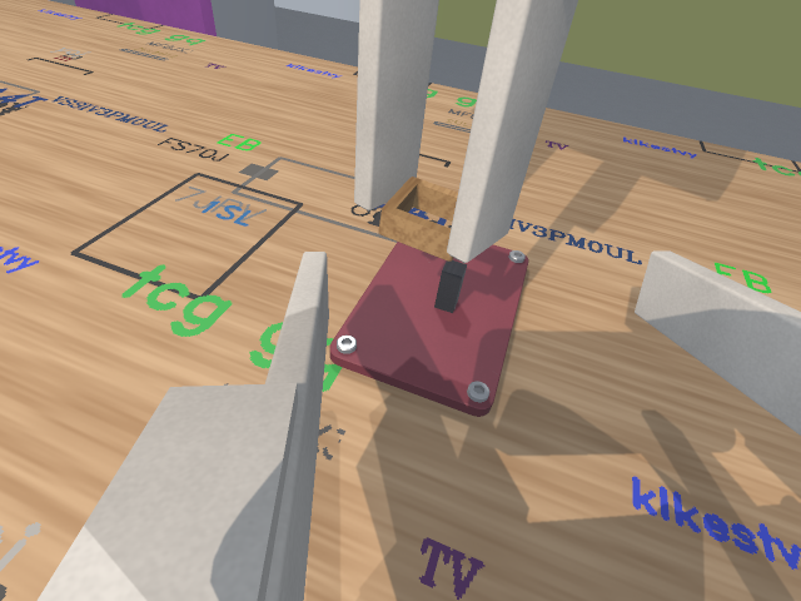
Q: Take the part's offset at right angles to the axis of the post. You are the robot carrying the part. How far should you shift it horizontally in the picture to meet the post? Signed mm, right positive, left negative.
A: +10.9 mm
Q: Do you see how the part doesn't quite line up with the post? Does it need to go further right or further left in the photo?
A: It needs to go further right.
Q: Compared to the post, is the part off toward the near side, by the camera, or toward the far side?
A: Toward the near side, 17.3 mm.
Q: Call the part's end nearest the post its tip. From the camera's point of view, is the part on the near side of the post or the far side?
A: The near side.
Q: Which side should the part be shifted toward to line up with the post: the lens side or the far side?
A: the far side
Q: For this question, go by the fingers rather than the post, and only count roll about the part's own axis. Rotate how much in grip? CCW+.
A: -18°
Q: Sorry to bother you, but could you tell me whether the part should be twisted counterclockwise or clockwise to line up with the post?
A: Counterclockwise
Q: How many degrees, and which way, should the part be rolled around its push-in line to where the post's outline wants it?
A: 3° counterclockwise.
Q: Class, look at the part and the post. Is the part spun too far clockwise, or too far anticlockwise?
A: clockwise
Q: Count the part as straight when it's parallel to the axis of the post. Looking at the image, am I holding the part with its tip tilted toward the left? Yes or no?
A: Yes
